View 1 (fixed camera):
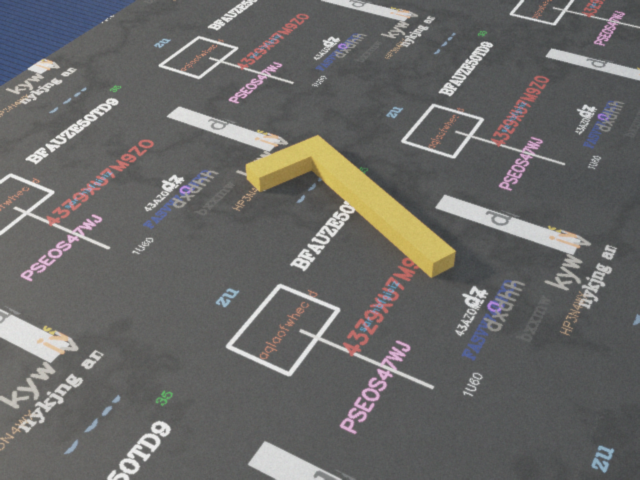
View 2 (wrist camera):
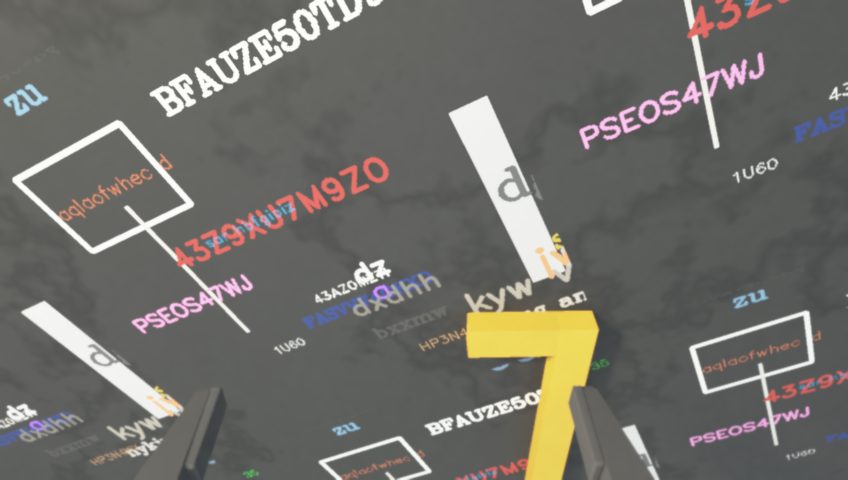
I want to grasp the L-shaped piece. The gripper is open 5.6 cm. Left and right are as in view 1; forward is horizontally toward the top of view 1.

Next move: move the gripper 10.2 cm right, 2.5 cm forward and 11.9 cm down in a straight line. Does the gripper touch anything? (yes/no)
yes
